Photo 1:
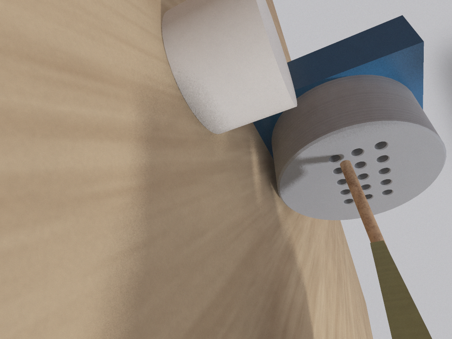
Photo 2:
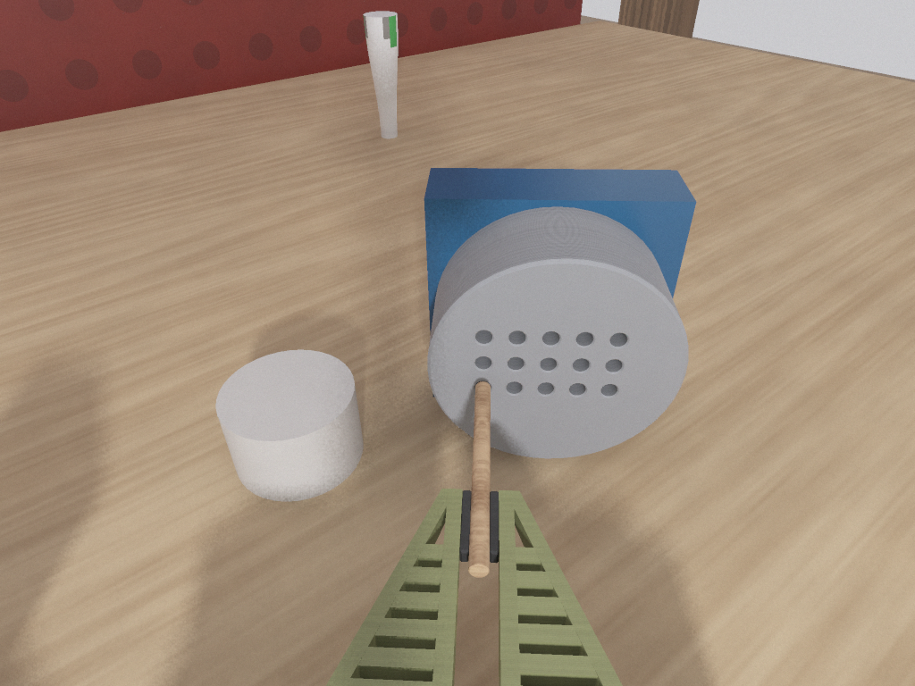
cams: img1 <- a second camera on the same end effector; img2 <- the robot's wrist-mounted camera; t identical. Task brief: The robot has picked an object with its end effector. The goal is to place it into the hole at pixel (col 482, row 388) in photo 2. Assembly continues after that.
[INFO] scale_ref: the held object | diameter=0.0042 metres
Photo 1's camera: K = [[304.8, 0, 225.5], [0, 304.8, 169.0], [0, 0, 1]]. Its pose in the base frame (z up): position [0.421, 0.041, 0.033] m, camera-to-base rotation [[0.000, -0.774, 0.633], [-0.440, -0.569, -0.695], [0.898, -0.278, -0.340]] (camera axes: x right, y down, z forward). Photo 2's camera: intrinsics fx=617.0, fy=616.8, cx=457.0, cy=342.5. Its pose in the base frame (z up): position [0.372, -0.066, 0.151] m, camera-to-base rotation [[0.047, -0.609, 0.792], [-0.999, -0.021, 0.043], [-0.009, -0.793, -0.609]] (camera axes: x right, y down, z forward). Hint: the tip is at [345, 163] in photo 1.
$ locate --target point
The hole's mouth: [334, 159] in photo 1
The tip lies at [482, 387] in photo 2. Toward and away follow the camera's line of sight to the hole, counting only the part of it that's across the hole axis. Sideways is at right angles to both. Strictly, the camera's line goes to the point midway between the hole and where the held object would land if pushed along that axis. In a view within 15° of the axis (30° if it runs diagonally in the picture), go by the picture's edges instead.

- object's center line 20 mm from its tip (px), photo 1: [361, 203]
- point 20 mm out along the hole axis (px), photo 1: [346, 198]
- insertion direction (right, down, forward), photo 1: [0.00, -0.77, 0.63]
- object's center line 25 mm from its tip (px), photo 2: [481, 449]
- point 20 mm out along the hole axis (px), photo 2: [481, 438]
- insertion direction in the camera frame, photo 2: [0.05, -0.61, 0.79]
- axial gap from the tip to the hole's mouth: 3.4 mm
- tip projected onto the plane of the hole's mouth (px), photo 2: [483, 379]
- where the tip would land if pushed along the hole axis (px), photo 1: [343, 157]
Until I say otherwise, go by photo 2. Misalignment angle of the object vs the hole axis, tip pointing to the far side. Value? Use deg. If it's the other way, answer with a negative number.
+3
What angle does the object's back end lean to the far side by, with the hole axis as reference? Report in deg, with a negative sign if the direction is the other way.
-3
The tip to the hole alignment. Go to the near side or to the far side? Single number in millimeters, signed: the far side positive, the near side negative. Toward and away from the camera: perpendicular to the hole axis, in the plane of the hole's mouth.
+3.4
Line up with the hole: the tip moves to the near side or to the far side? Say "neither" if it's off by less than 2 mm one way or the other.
far side
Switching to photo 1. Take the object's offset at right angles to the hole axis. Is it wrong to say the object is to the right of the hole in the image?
No
